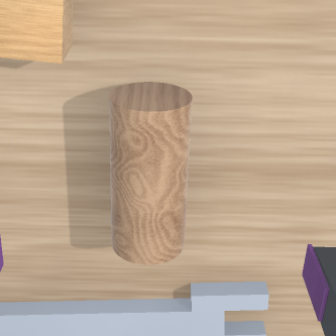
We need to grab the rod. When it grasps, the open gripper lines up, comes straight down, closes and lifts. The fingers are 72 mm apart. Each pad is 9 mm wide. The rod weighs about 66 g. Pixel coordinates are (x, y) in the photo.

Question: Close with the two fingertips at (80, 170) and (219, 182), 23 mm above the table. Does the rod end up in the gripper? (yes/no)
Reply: yes
